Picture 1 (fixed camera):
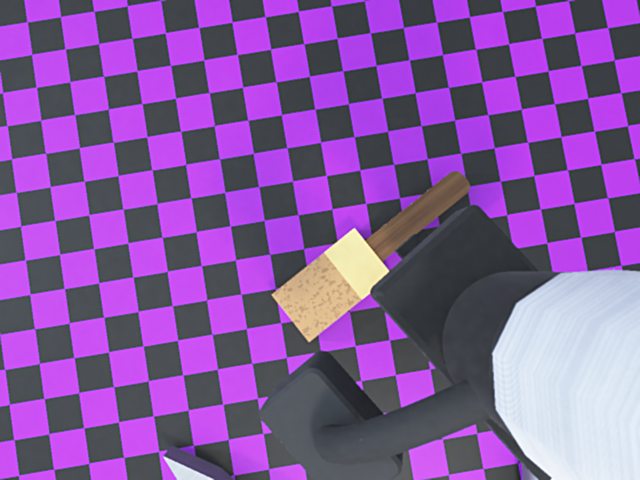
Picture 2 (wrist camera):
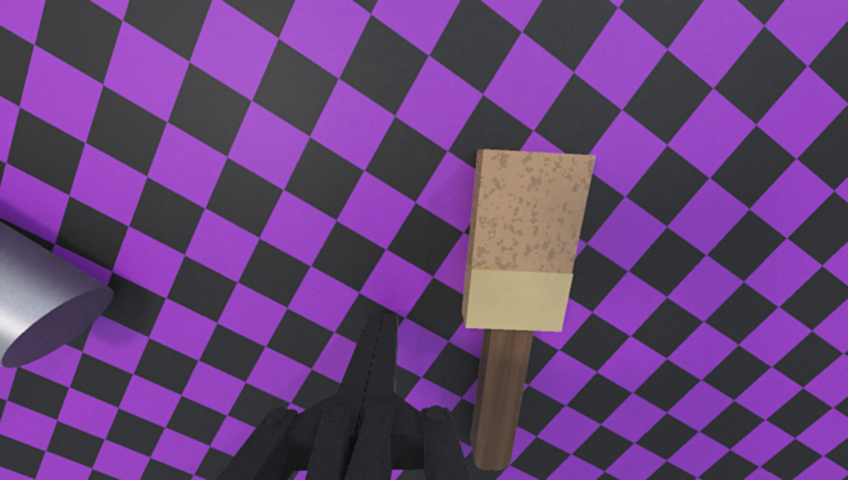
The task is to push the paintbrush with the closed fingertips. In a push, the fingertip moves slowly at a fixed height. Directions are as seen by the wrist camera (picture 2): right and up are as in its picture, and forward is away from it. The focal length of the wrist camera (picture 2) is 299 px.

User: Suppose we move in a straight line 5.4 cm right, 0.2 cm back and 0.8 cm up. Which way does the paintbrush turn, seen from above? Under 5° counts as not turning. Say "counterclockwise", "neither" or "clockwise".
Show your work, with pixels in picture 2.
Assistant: The push goes from (383, 325) to (508, 308).
In picture 2, it goes mostly right.
The center of mass is at (511, 307).
The push's line passes through the center of mass.
Pushing right, through the center of mass, slides it with almost no turn.
Answer: neither
